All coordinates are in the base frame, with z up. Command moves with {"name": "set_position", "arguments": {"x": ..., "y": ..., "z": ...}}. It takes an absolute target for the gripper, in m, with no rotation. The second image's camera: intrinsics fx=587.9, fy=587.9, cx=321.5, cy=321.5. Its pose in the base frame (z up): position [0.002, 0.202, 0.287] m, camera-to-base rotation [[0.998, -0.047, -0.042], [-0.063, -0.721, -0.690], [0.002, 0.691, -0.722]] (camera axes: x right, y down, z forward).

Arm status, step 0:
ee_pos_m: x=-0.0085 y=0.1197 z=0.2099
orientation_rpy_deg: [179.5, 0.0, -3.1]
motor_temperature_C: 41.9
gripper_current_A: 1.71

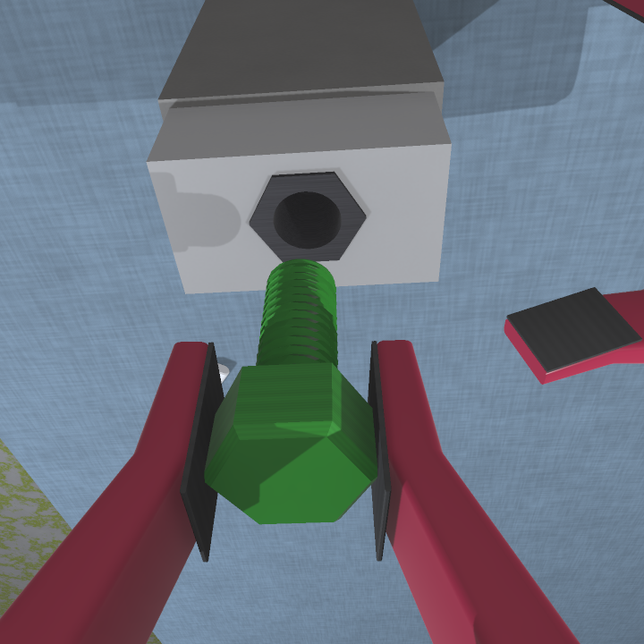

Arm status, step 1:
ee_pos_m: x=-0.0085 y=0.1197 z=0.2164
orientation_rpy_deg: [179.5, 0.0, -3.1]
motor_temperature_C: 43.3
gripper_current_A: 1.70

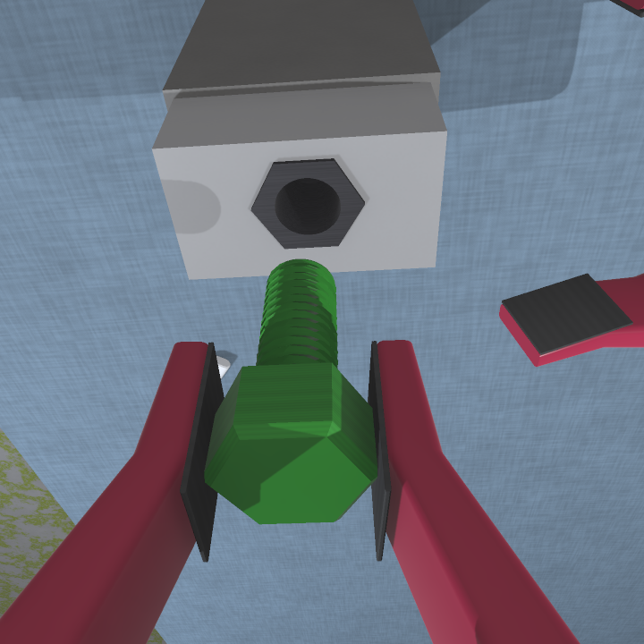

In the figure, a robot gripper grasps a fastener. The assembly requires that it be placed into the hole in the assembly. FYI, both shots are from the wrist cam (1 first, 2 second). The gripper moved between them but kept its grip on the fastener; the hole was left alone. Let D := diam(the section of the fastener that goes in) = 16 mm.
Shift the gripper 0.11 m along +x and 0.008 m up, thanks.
{"name": "set_position", "arguments": {"x": 0.1015, "y": 0.1197, "z": 0.2244}}

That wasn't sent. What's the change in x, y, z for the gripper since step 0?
x=0.0000 y=0.0000 z=0.0065
